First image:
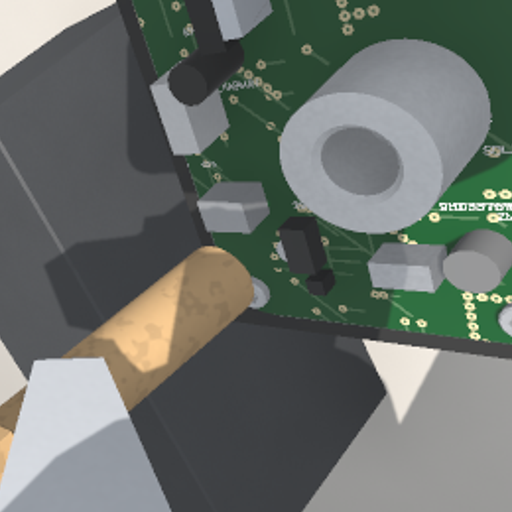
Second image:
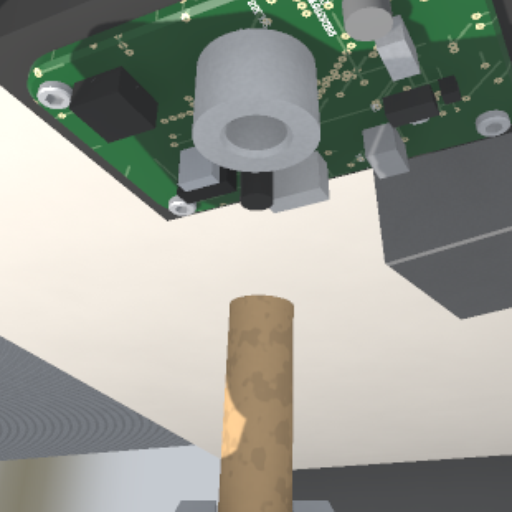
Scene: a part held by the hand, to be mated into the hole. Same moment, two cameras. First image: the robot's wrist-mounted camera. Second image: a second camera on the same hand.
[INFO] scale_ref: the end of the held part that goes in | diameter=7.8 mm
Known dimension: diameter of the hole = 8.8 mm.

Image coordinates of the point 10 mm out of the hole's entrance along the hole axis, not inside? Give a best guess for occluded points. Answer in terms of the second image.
(256, 198)
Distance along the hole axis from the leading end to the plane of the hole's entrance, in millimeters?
23 mm
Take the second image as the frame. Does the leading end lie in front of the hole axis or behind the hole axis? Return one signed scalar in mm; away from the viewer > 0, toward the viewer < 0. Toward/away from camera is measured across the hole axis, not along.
3
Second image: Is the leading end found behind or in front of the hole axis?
Behind
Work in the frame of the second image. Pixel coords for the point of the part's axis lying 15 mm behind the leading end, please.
(257, 439)
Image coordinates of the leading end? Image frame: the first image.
(220, 279)
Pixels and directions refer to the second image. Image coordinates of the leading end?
(261, 305)
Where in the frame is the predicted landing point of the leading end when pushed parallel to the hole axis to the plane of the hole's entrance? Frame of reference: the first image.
(330, 161)
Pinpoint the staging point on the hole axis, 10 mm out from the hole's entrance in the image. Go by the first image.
(311, 214)
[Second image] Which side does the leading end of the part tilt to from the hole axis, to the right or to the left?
Right
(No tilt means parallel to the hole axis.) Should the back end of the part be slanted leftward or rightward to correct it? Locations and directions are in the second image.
It should be slanted rightward.
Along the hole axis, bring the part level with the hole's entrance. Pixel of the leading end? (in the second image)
(260, 148)
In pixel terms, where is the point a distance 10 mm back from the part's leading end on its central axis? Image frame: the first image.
(158, 331)
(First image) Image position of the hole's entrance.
(355, 166)
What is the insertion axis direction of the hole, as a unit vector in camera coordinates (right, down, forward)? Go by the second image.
[0.00, -0.78, 0.62]
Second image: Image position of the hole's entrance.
(256, 137)
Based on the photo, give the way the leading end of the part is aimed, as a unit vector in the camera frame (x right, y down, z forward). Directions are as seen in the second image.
[0.04, -0.84, 0.55]
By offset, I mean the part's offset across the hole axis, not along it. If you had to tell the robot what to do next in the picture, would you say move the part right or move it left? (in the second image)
I'd say move it left.
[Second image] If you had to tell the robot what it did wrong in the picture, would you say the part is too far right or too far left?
I'd say it's too far right.
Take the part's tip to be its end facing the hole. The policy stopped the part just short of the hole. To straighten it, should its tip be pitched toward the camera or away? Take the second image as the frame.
Its tip should be pitched away from the camera.
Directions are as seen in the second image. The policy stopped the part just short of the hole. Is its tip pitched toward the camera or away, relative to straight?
Its tip is pitched toward the camera.
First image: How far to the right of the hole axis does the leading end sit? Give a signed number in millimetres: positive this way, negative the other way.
-2
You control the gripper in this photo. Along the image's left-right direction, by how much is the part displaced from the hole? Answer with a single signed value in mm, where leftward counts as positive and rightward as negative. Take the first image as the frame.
+2 mm
